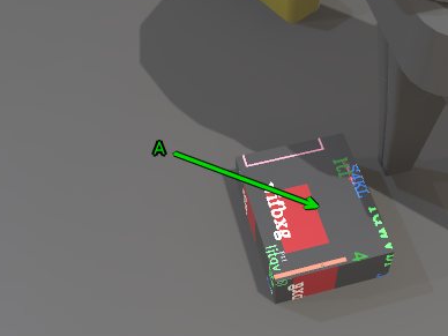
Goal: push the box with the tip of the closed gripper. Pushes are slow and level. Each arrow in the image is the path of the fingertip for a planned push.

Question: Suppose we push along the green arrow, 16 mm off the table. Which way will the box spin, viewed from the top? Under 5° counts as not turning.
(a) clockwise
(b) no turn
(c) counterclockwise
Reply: a
